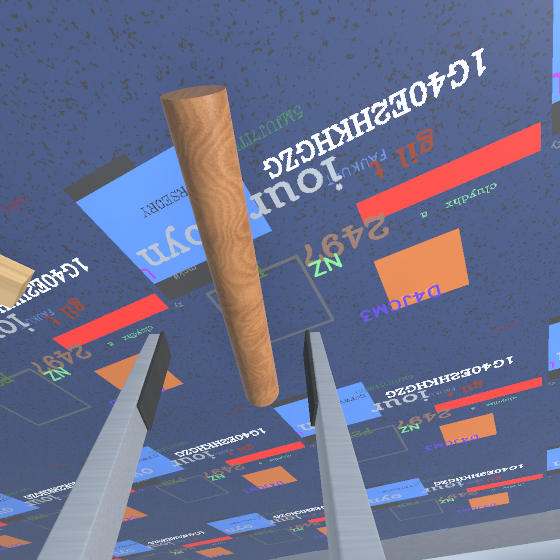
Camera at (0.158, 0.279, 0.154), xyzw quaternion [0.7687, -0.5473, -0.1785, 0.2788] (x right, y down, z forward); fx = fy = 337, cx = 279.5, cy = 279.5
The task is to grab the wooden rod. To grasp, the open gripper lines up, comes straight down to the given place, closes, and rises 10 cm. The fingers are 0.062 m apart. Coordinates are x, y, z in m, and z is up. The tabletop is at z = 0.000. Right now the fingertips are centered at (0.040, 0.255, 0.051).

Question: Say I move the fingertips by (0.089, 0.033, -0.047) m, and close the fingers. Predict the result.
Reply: It's held firmly, and lifts cleanly.

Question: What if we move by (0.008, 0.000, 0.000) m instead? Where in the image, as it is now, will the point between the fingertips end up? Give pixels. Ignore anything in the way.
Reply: (241, 331)

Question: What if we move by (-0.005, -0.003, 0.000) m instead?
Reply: (240, 351)

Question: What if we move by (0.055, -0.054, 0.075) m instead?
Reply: (507, 490)

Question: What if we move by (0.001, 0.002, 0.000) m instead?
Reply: (233, 340)
